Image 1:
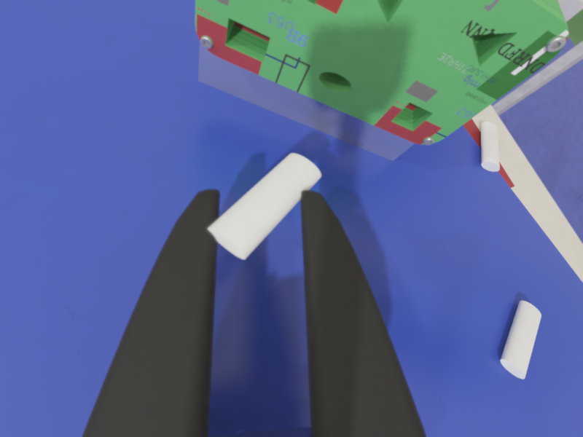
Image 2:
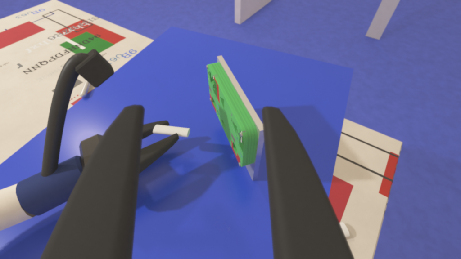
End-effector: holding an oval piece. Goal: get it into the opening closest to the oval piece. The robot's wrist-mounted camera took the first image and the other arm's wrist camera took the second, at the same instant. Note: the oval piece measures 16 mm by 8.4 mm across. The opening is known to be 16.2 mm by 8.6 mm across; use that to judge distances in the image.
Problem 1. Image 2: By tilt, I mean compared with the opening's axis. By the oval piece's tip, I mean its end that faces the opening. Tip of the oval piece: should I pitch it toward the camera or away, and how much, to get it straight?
Away, 17°
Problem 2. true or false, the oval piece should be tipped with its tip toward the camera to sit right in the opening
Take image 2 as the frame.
false
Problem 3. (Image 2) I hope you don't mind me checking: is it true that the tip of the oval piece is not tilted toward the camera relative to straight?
No
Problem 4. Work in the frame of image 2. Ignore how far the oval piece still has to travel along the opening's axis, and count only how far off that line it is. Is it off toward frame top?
Yes
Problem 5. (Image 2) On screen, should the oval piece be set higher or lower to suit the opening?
lower
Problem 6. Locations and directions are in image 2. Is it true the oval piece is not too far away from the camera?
No
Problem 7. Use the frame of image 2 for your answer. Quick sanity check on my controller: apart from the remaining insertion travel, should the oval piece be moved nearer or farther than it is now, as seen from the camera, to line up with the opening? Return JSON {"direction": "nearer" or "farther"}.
{"direction": "nearer"}
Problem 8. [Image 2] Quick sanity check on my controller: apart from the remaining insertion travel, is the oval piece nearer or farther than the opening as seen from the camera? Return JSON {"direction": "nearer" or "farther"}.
{"direction": "farther"}
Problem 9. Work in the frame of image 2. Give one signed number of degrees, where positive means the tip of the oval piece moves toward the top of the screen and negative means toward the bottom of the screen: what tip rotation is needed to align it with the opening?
22
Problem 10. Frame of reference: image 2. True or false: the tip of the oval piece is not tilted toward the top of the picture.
True
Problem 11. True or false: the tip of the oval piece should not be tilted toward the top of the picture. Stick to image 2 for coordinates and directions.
False
